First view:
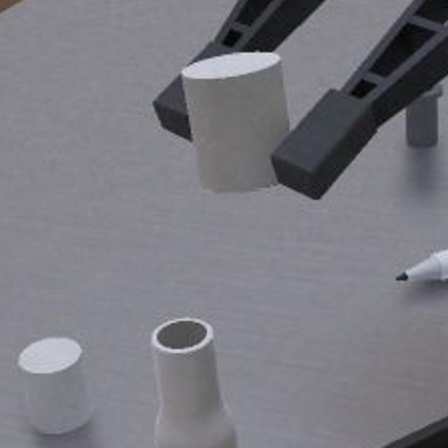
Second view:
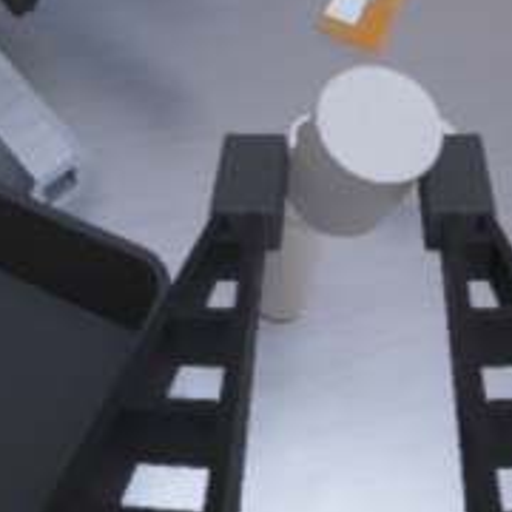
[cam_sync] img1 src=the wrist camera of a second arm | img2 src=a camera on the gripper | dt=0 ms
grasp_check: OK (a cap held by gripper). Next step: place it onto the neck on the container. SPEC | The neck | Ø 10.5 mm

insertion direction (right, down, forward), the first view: [0.12, 0.89, 0.45]
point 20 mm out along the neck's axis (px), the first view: (167, 229)
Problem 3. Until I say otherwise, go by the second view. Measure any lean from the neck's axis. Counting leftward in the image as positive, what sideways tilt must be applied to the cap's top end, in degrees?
7°
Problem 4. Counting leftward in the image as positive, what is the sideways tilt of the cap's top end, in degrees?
-7°
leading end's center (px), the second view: (339, 185)
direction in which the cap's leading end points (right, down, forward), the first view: [0.16, 0.93, 0.33]
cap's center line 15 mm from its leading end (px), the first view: (234, 91)
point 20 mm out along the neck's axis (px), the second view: (336, 73)
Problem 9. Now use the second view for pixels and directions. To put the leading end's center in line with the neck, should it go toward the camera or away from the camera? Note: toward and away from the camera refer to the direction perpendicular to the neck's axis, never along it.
away
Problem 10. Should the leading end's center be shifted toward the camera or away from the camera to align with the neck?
away
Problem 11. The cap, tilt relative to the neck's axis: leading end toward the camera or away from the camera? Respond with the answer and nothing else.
away
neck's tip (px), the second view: (319, 138)
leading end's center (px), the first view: (247, 176)
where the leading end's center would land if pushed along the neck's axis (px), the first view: (257, 281)
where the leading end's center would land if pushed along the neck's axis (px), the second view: (320, 243)
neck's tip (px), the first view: (182, 334)
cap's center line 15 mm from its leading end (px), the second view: (370, 138)
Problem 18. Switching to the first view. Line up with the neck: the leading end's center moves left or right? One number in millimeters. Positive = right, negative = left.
-14.1
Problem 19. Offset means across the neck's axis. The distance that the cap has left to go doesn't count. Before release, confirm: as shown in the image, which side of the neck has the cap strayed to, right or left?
Right
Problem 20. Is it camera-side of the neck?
No.
